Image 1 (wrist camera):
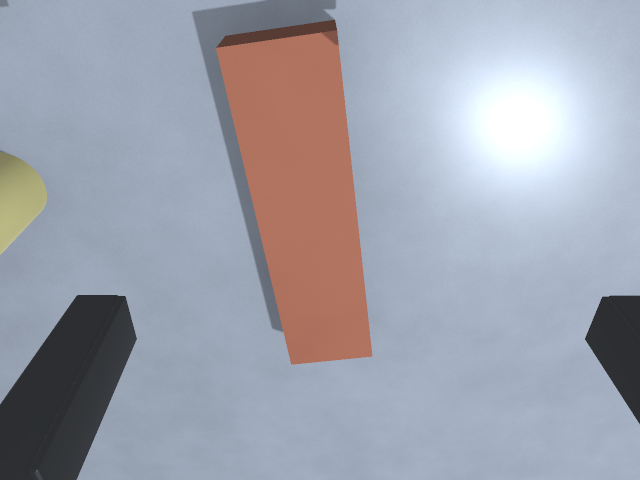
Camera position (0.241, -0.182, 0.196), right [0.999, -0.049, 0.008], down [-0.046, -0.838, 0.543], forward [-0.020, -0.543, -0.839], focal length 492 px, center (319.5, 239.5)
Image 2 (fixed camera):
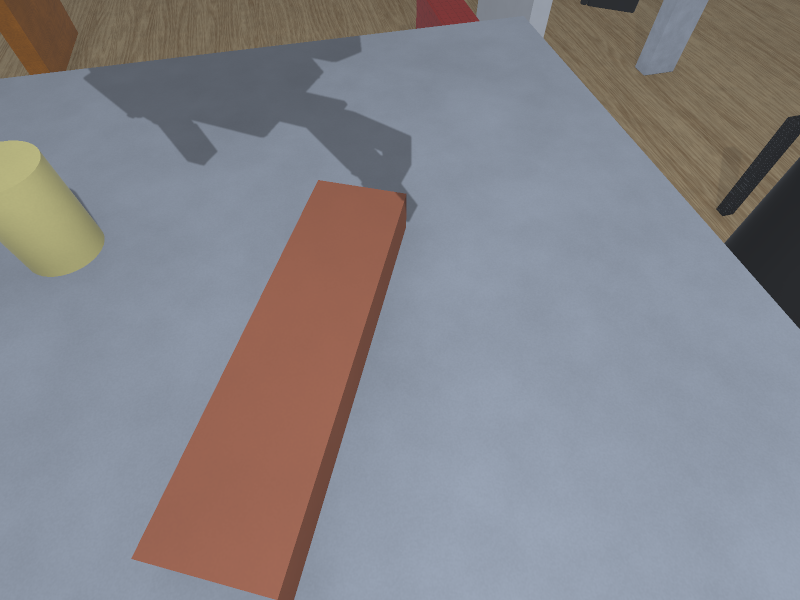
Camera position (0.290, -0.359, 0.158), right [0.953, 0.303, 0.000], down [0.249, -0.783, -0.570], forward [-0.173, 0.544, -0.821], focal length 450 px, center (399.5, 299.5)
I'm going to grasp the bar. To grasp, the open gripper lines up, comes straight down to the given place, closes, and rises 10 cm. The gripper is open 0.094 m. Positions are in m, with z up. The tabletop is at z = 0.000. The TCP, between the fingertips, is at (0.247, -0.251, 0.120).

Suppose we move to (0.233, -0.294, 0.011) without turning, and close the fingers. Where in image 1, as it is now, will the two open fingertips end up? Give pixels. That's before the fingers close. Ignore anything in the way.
(202, 225) and (416, 226)

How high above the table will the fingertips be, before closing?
0.011 m

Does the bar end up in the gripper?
Yes.

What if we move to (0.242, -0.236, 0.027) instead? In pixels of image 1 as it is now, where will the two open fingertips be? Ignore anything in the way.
(189, 106) and (460, 107)

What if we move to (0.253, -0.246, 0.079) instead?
(197, 198) and (548, 200)

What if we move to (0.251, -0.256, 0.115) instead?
(163, 322) and (593, 322)

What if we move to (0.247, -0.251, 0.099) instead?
(159, 256) and (550, 257)

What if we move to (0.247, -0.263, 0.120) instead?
(146, 359) and (578, 359)
